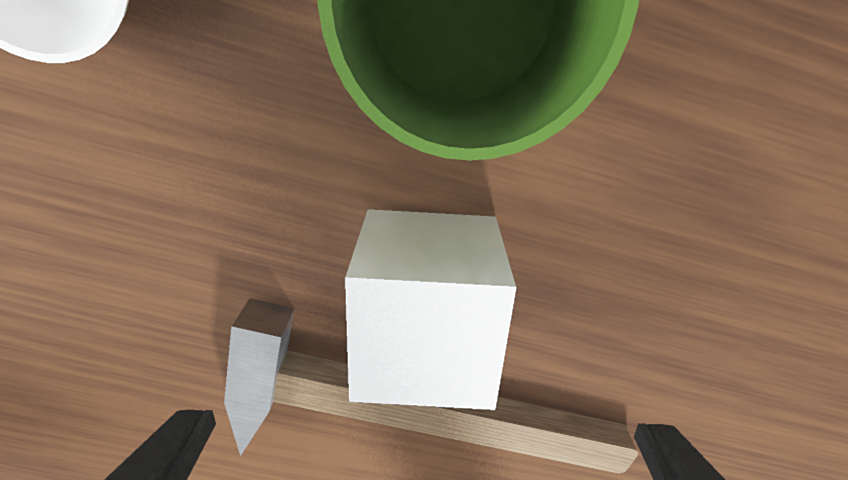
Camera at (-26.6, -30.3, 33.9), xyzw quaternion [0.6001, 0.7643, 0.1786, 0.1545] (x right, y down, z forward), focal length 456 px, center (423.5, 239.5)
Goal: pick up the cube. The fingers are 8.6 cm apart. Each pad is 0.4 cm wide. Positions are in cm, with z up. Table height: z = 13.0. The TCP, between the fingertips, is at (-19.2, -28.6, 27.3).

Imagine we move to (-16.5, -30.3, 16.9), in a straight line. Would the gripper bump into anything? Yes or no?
Yes
